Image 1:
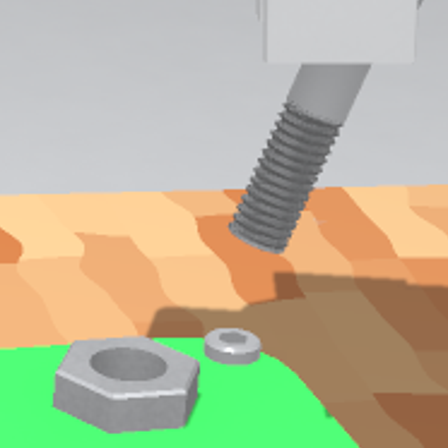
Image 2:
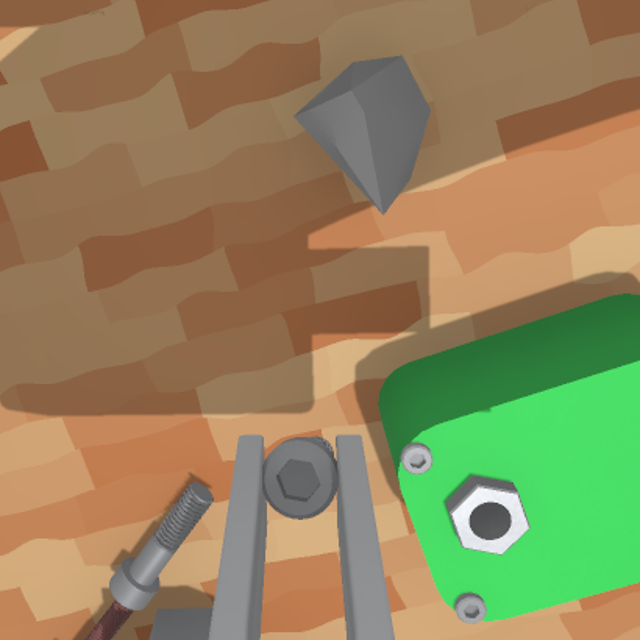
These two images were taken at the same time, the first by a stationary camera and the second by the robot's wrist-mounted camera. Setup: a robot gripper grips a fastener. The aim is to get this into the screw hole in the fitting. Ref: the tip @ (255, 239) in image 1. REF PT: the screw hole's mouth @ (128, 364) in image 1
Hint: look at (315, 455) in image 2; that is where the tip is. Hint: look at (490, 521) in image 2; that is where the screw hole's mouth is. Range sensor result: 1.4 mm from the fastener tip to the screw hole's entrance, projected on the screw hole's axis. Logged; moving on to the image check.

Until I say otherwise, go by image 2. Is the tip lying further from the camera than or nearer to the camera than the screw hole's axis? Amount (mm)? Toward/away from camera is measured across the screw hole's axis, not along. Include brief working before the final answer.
Image 2: tip at (315, 455), screw hole at (490, 521)
Image 1: tip at (255, 239), screw hole at (128, 364)
Let g be the gap along the axis, d the offset away from image 2's camera, and s the offset to the right in image 2
s ≈ -30.9 mm
In image 2 it looks -24.0 mm out along the axis: 0.52 g + 0.84 d + 0.14 s = -24.0
In image 1 it looks 16.7 mm out along the axis: 0.9 g - 0.12 d - 0.41 s = 16.7
Solving: g = 1.3 mm, d = -24.2 mm
=> Nearer, 24.2 mm

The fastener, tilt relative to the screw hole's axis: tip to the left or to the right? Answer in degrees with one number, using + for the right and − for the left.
0

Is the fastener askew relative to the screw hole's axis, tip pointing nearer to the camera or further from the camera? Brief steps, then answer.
Tip at (315, 455)
30 mm back along its center line: (302, 473)
If it were straight, that would be at (320, 530)
The difference has a component of 54.9 px nearer to the camera
At about 5.5 px/mm, that's 54.9 / 5.5 = 10.0 mm
Its tail end leans asin(10.0 / 30) = 19° that way, so its tip points further from the camera
=> Further
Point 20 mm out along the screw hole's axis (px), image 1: (142, 197)
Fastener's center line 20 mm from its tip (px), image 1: (321, 96)
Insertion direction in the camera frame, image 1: [-0.07, 0.93, 0.37]
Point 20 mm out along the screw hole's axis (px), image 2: (516, 576)
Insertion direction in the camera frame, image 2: [0.08, -0.20, 0.98]
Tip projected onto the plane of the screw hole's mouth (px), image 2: (315, 452)
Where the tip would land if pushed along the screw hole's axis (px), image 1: (254, 249)

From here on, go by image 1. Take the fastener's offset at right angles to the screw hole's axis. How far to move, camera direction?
36.8 mm toward the camera.

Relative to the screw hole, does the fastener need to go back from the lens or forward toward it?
Forward toward the lens, 36.8 mm.
